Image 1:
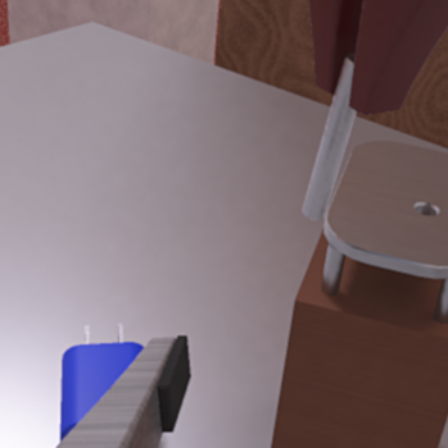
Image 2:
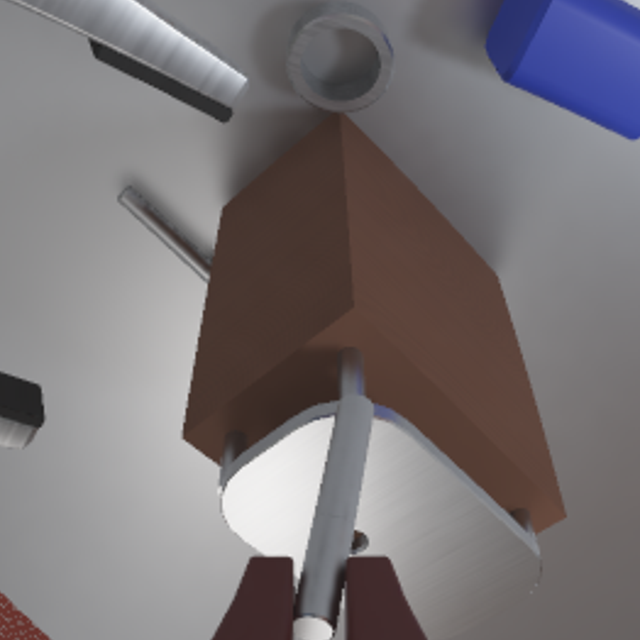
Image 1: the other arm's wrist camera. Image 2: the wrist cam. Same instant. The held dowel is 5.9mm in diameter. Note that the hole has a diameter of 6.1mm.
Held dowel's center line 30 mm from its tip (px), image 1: (342, 112)
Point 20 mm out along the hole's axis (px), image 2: (352, 624)
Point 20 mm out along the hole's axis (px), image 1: (442, 146)
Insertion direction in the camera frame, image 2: [0.04, -0.71, 0.70]
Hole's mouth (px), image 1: (426, 208)
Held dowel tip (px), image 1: (313, 213)
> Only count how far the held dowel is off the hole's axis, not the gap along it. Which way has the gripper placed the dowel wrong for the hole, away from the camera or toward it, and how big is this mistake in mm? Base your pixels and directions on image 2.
Toward the camera, 41.3 mm.
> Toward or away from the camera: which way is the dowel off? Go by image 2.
Toward the camera
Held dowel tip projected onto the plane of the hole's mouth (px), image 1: (308, 242)
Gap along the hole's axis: 8.7 mm
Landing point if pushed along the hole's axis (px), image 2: (354, 374)
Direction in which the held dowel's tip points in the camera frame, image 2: [0.19, -0.70, 0.69]
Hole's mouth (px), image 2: (350, 542)
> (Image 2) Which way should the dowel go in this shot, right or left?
It should go left.
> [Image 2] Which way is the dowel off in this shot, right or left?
It's off to the right.
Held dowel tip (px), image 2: (356, 407)
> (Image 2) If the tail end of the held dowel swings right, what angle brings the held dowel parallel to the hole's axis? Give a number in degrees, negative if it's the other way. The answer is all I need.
+9
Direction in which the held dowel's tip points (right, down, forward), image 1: [-0.20, 0.78, 0.59]
